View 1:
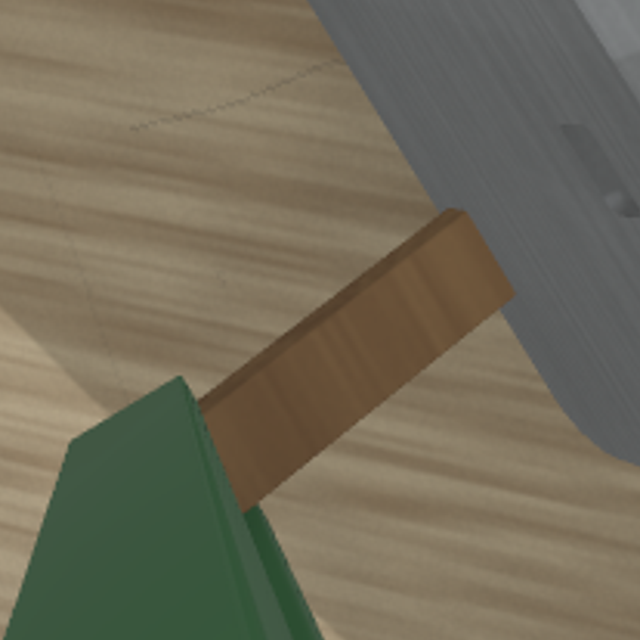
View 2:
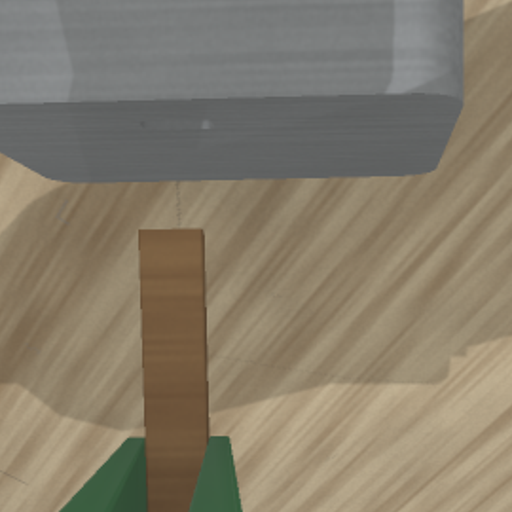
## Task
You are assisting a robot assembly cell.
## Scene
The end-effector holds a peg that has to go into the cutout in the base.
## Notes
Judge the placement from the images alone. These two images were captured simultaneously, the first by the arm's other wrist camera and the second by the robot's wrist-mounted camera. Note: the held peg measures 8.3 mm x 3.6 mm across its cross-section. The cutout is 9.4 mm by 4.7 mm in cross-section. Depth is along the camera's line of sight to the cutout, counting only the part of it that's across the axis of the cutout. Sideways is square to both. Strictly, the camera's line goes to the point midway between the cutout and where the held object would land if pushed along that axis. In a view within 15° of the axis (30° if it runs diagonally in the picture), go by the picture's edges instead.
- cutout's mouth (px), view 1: (600, 170)
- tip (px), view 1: (481, 251)
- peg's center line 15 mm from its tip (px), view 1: (344, 358)
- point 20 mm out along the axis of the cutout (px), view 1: (428, 306)
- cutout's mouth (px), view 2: (177, 125)
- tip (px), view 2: (171, 230)
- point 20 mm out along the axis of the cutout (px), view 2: (181, 280)
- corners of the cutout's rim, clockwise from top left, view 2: (136, 121), (210, 119), (215, 128), (145, 130)
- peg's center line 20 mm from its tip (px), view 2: (176, 384)
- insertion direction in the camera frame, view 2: [-0.02, -1.00, -0.09]
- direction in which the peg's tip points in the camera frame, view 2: [-0.02, -1.00, -0.09]
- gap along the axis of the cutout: 13.6 mm
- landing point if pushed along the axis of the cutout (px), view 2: (168, 124)
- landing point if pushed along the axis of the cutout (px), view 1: (597, 160)
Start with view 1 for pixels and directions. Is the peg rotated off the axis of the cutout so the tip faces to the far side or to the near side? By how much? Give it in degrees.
0°
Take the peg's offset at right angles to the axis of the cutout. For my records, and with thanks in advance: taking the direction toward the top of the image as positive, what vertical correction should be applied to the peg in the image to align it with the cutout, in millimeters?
-0.8 mm
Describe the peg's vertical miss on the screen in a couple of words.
Too far up
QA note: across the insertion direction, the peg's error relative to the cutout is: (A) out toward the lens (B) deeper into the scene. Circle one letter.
A
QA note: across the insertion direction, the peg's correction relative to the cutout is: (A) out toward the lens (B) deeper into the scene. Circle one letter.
B
